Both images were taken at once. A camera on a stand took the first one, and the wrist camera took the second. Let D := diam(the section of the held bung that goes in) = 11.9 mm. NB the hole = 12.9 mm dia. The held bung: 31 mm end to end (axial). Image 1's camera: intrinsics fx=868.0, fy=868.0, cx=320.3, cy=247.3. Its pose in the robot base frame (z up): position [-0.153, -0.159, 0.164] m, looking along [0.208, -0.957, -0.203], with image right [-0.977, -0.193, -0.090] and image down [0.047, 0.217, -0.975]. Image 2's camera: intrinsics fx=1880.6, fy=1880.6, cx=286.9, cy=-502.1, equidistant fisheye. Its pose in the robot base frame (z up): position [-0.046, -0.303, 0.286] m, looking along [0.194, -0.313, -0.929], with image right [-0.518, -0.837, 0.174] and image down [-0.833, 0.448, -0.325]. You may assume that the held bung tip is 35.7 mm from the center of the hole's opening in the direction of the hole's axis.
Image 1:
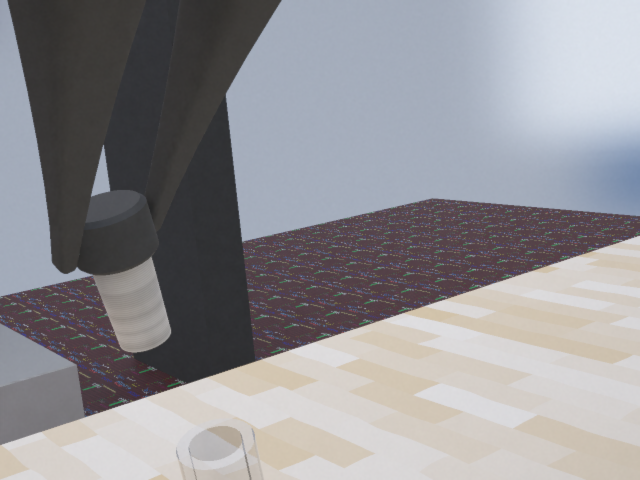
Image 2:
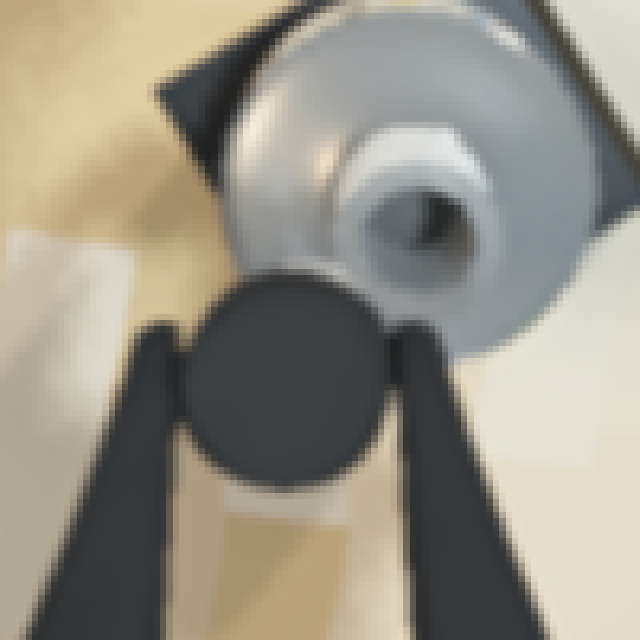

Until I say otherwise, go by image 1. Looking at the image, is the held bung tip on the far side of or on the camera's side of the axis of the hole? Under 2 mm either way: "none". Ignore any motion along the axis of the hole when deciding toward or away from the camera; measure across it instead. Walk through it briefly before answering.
Tip at x=145, y=337, hole at x=215, y=443
Gap along the axis ≈ 35.7 mm
Pushed straight in, it lands at x=180, y=471
Its miss has a component of 17.2 px towards the camera
Scale that way ≈ 2.66 px/mm
Offset = 17.2 / 2.66 = 6.5 mm
Answer: Camera's side
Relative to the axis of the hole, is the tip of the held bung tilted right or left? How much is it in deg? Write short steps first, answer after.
Tip at x=145, y=337
30 mm back along its center line: x=103, y=208
If it were straight, that would be at x=111, y=206
The difference has a component of 8.0 px left
At about 5.29 px/mm, that's 8.0 / 5.29 = 1.5 mm
Its tail end leans asin(1.5 / 30) = 3° that way, so its tip points right
Answer: Right, 3°
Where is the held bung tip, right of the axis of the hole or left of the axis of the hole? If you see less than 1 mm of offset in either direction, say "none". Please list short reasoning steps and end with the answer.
Tip at x=145, y=337, hole at x=215, y=443
Gap along the axis ≈ 35.7 mm
Pushed straight in, it lands at x=180, y=471
Its miss has a component of 40.9 px left
Scale that way ≈ 4.42 px/mm
Offset = 40.9 / 4.42 = 9.3 mm
Answer: Left
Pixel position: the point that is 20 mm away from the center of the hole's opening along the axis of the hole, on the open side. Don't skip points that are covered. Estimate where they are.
x=198, y=372
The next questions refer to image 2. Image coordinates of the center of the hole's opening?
x=418, y=243
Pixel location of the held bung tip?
x=308, y=317
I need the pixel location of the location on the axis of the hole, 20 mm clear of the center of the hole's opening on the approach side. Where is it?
x=425, y=279
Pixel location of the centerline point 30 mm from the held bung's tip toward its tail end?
x=282, y=393
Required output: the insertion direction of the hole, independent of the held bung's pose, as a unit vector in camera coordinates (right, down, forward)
[0.03, 0.21, 0.98]
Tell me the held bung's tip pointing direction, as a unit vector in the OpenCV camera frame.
[0.08, 0.23, 0.97]
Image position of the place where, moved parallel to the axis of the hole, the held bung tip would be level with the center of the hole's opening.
x=316, y=246
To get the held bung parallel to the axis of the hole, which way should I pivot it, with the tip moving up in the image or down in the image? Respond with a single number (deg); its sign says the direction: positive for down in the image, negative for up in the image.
-1
